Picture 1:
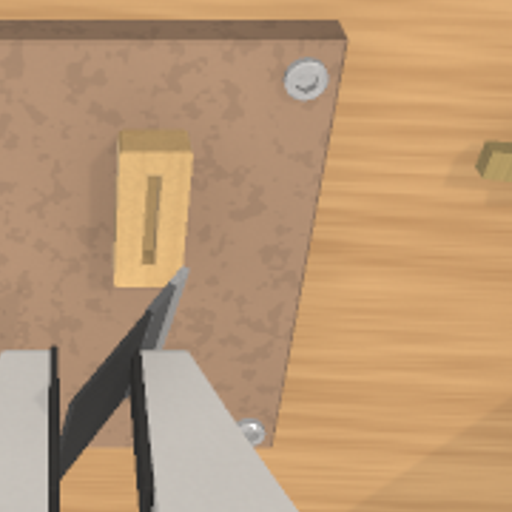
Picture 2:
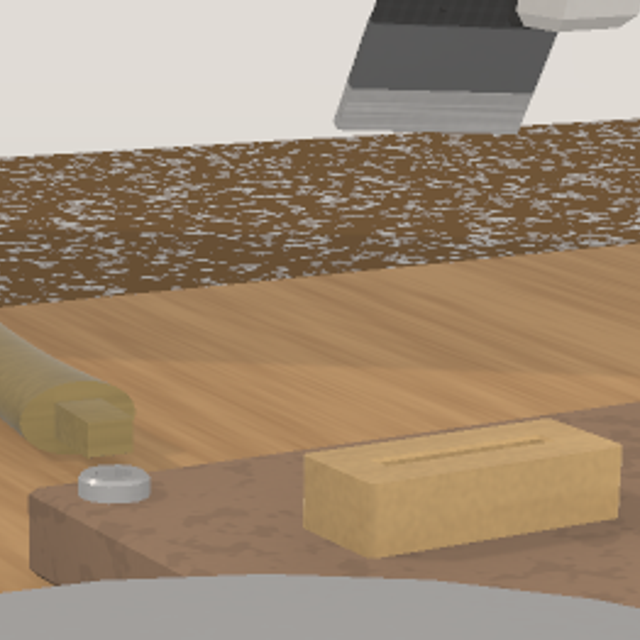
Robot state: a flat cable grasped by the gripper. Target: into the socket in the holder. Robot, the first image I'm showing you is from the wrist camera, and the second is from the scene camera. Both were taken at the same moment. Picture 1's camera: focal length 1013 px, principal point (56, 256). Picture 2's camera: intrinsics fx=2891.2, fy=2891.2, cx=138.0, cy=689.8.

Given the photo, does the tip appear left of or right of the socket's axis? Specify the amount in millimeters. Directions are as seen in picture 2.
Left, 4.1 mm
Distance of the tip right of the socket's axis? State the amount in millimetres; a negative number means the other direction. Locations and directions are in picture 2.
-4.1
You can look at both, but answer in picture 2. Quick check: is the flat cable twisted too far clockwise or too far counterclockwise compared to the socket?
clockwise
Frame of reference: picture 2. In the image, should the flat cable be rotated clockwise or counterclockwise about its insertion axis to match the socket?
counterclockwise
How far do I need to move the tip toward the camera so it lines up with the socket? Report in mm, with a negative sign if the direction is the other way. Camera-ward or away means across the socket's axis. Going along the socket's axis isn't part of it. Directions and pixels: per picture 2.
-2.6
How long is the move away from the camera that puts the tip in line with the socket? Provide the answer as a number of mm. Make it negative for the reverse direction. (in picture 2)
2.6
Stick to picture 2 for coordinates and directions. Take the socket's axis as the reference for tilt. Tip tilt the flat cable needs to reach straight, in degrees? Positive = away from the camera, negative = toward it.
-26.9°
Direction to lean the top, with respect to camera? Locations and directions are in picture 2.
Away from the camera.
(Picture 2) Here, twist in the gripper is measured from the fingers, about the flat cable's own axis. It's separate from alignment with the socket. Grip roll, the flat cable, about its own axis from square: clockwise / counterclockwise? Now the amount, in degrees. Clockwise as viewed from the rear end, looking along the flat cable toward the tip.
Clockwise, 11.4 deg
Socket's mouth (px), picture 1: (151, 222)
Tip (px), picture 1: (171, 312)
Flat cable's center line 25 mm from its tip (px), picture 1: (73, 432)
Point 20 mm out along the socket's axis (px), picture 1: (162, 307)
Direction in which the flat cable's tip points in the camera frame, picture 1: [0.51, -0.49, 0.70]
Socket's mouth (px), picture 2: (464, 450)
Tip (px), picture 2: (426, 127)
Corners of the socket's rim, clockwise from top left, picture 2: (375, 459), (538, 435), (551, 440), (387, 464)
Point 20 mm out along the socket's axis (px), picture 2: (474, 208)
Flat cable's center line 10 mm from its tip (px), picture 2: (464, 23)
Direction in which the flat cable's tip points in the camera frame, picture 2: [-0.22, 0.65, 0.72]
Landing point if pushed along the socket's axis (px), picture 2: (414, 456)
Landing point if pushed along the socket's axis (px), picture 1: (154, 196)
